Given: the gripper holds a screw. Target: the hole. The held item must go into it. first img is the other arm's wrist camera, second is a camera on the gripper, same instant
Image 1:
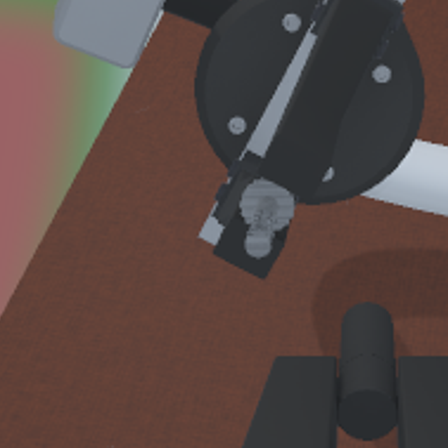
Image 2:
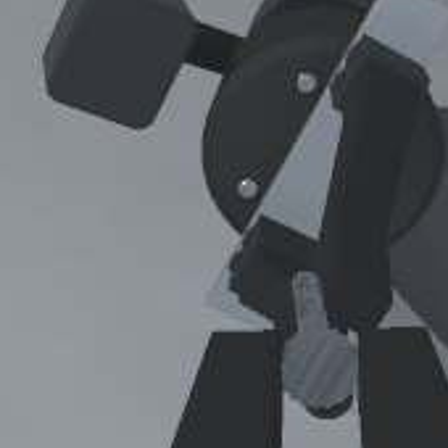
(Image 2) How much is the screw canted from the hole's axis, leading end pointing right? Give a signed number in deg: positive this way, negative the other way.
-5
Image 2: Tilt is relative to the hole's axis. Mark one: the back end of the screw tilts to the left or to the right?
right
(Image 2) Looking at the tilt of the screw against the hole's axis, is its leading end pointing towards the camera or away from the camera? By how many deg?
away, 1°
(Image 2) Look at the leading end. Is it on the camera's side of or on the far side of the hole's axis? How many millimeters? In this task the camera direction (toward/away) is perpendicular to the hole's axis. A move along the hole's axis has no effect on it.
camera's side, 20.4 mm
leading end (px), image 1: (257, 246)
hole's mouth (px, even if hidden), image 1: (367, 323)
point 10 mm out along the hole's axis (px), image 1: (367, 295)
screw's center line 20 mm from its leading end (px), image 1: (266, 208)
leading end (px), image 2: (305, 283)
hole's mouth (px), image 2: (327, 399)
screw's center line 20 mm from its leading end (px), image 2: (317, 356)
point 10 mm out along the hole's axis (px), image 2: (328, 441)
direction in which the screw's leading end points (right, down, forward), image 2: [-0.10, -0.34, 0.94]
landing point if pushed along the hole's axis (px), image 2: (305, 280)
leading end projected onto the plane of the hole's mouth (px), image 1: (257, 248)
